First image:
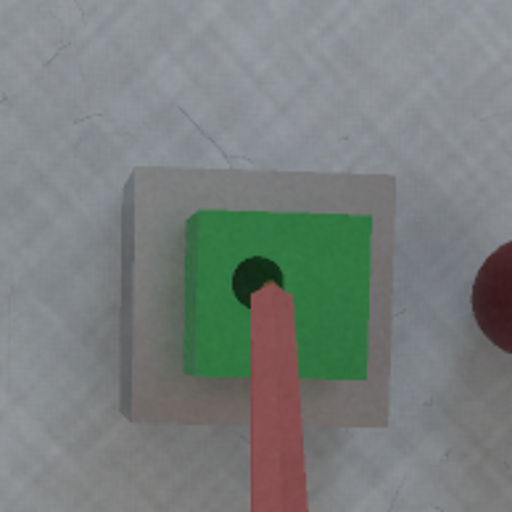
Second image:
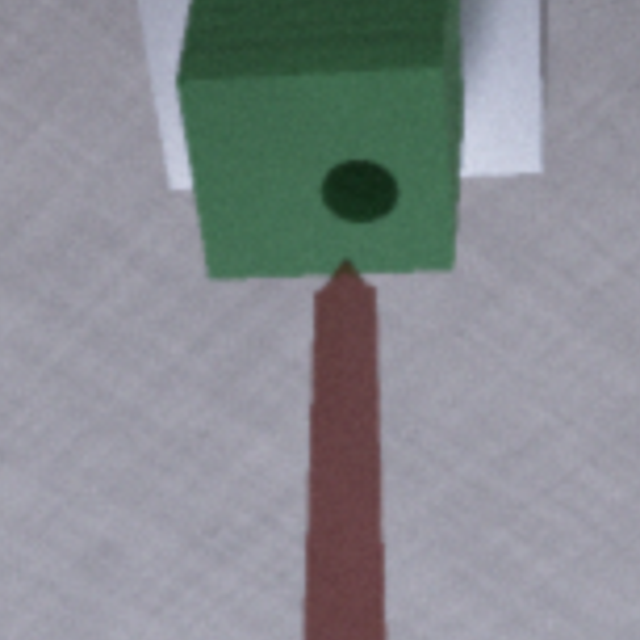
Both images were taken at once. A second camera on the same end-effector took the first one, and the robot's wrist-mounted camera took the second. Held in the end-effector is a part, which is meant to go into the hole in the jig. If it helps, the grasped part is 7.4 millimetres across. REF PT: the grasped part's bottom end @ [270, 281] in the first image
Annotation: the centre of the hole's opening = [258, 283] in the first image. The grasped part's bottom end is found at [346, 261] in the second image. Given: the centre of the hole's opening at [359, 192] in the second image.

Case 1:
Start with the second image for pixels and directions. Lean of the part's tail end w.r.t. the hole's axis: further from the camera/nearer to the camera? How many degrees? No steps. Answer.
20 deg nearer

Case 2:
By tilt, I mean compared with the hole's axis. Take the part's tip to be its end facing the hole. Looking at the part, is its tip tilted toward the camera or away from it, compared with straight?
away

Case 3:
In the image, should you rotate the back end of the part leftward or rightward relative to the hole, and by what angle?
Leftward, 2°
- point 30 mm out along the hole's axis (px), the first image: [280, 277]
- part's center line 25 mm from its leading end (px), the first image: [272, 332]
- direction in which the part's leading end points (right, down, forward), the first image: [-0.01, -0.45, 0.89]
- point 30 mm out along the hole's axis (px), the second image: [340, 380]
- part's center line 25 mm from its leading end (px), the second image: [346, 353]
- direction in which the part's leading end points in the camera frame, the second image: [0.06, -0.58, 0.81]
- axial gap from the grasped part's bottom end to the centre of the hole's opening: 11.6 mm
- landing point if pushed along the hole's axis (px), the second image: [353, 192]
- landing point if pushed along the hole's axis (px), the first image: [262, 283]

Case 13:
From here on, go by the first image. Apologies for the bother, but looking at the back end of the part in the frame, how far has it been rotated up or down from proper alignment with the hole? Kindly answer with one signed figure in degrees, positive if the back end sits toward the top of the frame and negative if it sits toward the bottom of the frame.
-19°
